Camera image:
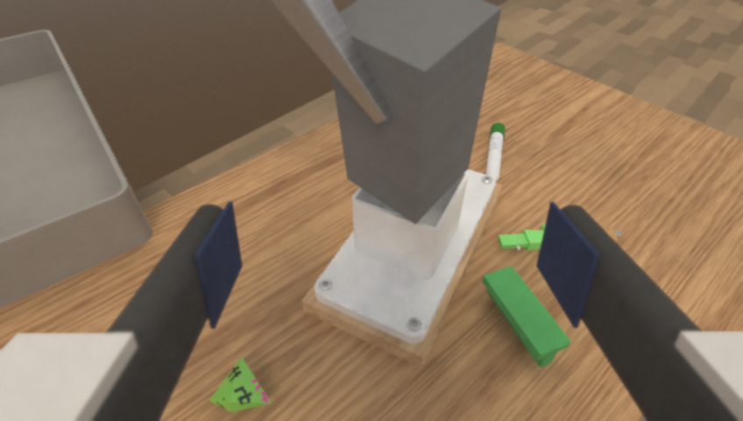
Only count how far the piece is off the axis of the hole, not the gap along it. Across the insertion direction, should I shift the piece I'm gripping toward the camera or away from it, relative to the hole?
I should shift it away from the camera.
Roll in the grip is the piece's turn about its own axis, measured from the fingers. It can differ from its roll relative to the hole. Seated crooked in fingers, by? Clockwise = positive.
+14°
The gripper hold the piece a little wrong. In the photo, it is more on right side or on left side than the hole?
Left side
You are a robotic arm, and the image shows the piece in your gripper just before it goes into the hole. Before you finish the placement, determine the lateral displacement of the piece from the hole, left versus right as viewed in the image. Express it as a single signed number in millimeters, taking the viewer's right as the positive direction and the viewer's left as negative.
-2.1 mm
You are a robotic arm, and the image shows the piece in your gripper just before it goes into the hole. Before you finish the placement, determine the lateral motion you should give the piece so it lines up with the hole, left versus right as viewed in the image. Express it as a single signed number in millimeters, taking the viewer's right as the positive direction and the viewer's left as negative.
+2.1 mm
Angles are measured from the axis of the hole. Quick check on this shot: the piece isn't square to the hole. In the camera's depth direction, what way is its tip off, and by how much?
Away from the camera, 10°
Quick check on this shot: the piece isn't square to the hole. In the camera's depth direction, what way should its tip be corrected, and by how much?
Toward the camera, 10°
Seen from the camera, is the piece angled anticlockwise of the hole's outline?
No
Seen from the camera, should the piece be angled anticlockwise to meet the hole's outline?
Yes
